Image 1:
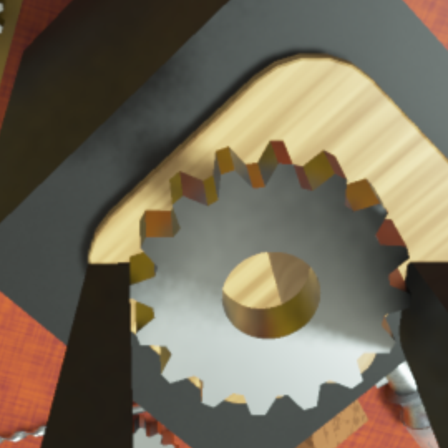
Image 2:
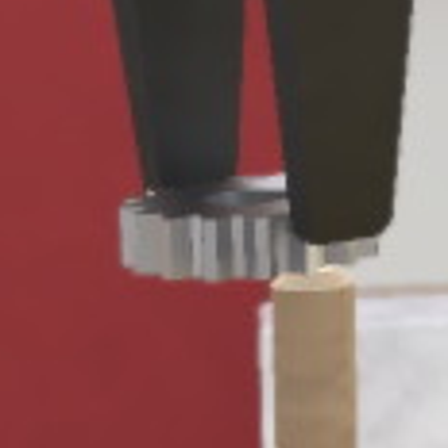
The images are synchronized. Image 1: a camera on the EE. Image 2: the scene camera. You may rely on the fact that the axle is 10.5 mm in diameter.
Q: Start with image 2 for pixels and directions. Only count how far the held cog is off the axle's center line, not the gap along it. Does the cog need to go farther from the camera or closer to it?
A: Farther from the camera, by 17.2 mm.

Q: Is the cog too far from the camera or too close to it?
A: Too close to the camera, by 17.2 mm.
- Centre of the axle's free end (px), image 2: [312, 267]
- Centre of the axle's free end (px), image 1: [339, 356]

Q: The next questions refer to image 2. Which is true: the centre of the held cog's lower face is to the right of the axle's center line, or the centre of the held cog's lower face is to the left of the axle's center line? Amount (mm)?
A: Left, 7.5 mm

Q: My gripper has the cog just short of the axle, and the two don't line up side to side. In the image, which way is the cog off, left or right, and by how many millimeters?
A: Left, 7.5 mm
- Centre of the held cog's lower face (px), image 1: [263, 267]

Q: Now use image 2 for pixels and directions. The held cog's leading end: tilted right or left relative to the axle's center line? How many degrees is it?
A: Right, 1°

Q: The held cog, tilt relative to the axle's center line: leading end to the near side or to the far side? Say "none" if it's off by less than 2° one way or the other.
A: none
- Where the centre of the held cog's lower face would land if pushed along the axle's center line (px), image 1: [258, 248]
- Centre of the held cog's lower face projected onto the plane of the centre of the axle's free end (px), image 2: [251, 296]
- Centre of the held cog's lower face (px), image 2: [250, 255]
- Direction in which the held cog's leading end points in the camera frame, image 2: [0.09, 0.95, 0.31]
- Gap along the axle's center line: 5.0 mm
